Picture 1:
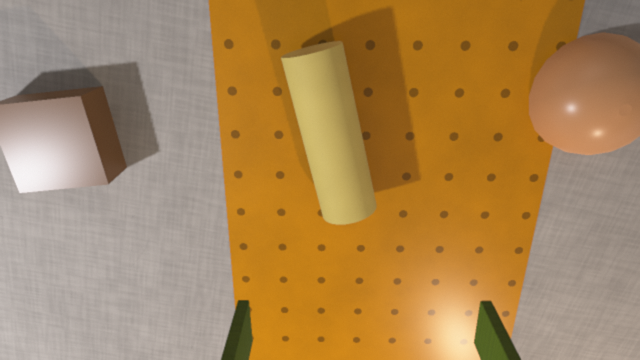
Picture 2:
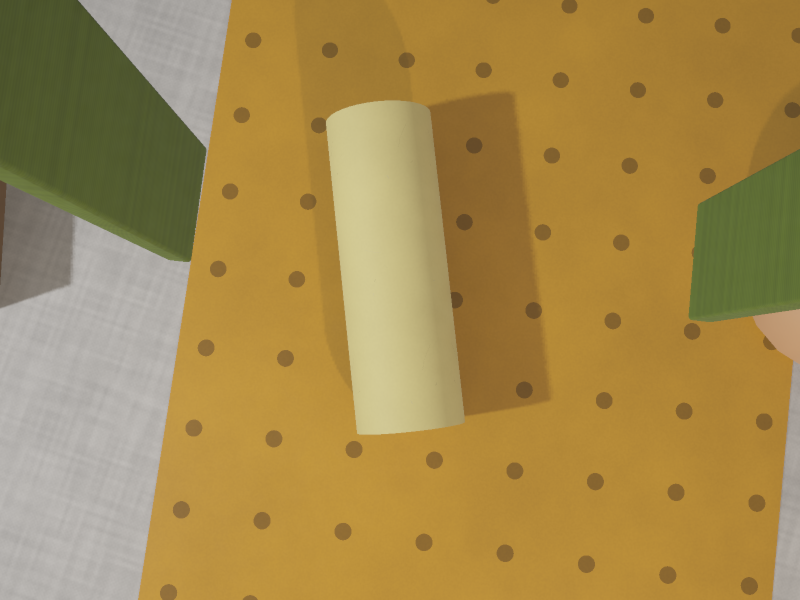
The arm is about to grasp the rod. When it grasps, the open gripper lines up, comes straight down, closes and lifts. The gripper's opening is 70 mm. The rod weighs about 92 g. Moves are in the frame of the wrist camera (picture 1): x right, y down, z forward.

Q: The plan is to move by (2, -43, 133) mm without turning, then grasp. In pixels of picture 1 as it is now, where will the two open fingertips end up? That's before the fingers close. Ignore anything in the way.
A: (287, 182) and (403, 181)

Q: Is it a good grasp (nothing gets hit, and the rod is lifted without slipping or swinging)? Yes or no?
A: No
